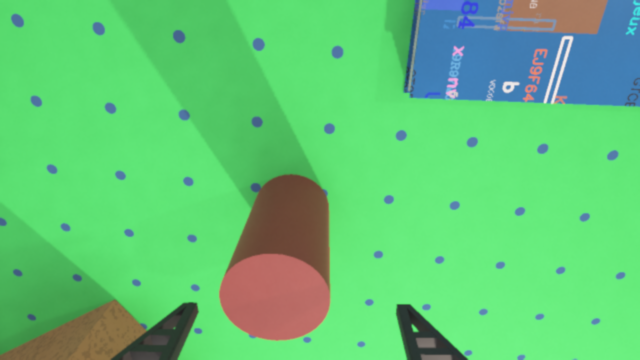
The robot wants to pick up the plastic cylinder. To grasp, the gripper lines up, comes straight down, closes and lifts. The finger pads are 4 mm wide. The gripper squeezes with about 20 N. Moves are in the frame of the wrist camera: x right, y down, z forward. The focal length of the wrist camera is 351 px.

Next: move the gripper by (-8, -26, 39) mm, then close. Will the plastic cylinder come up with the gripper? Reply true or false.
false

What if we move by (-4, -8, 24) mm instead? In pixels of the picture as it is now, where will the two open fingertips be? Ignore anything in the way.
(209, 266) and (373, 267)

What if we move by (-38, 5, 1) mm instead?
(87, 320) and (282, 322)
